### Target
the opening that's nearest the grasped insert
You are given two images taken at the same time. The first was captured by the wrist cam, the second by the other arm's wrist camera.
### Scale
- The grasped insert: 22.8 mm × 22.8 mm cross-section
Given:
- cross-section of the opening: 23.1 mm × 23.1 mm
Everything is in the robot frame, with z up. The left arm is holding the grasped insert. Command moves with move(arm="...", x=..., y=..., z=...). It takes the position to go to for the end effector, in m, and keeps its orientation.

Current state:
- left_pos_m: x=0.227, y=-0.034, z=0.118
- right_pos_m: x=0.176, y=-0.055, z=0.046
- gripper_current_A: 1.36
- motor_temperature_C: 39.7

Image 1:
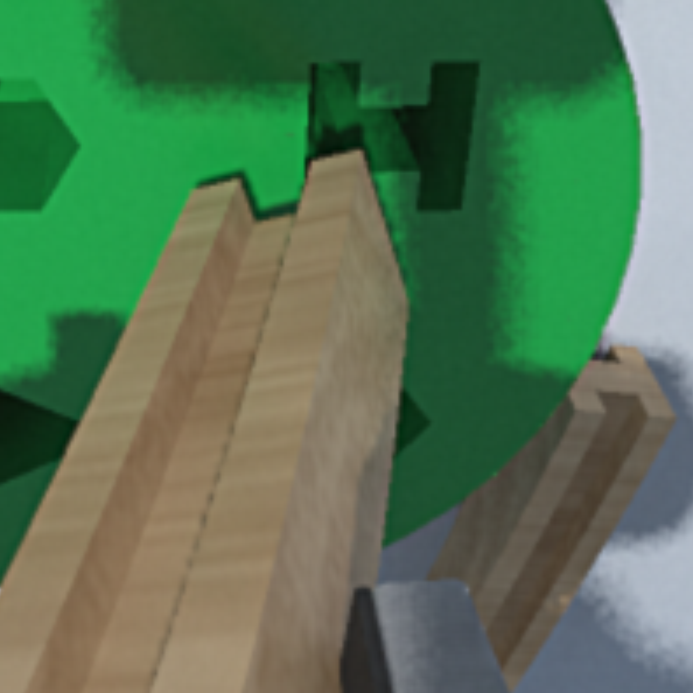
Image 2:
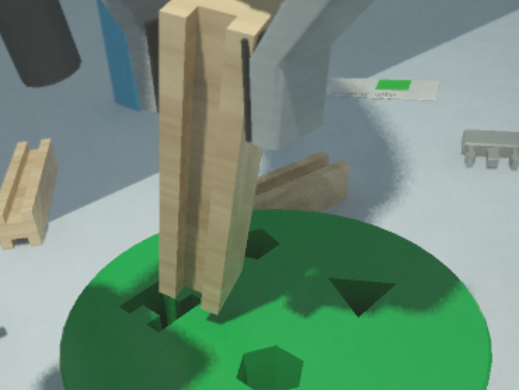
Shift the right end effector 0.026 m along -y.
move(arm="right", x=0.176, y=-0.081, z=0.046)
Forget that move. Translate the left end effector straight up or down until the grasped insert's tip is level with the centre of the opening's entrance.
move(arm="left", x=0.227, y=-0.034, z=0.107)
